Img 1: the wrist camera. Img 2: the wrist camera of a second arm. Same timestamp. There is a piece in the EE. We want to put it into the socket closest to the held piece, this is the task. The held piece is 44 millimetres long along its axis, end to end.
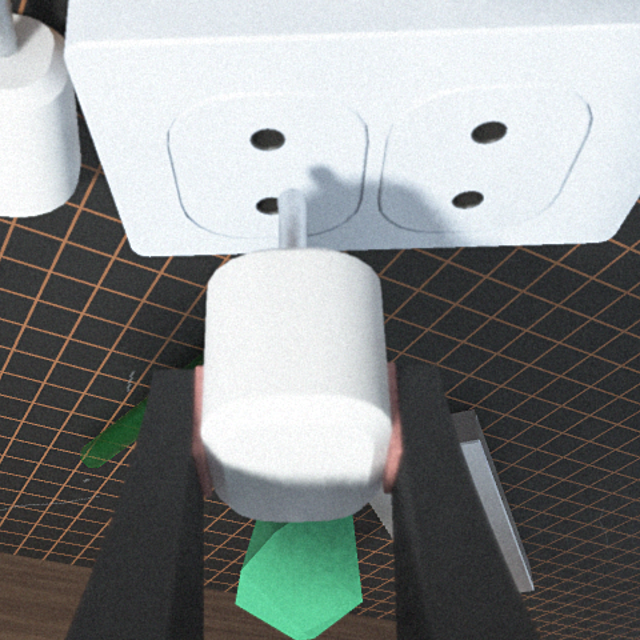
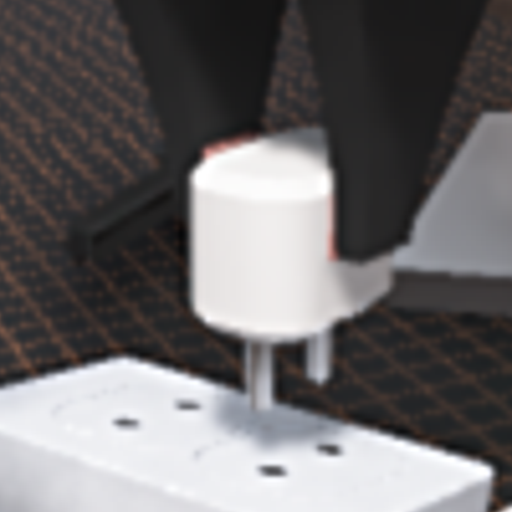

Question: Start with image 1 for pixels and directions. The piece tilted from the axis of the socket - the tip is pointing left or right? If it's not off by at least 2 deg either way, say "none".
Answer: none
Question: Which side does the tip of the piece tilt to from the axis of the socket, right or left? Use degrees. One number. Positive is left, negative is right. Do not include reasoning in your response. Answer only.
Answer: -0.7
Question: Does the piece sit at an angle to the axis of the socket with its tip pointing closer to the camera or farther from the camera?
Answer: farther
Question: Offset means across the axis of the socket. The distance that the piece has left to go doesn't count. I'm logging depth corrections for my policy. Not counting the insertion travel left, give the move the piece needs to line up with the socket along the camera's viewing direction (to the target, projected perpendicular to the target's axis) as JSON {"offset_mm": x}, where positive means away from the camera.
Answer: {"offset_mm": 0.9}
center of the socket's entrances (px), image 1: (269, 175)
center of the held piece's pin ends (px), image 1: (292, 234)
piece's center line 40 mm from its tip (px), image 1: (296, 452)
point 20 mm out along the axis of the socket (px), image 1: (271, 277)
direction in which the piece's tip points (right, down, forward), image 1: [-0.01, -0.88, 0.48]
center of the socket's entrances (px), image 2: (301, 460)
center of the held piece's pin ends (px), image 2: (290, 392)
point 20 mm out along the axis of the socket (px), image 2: (313, 357)
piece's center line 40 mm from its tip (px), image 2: (297, 177)
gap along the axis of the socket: 12.6 mm
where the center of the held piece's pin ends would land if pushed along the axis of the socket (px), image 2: (283, 456)
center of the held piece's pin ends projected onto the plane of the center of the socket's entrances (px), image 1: (290, 171)
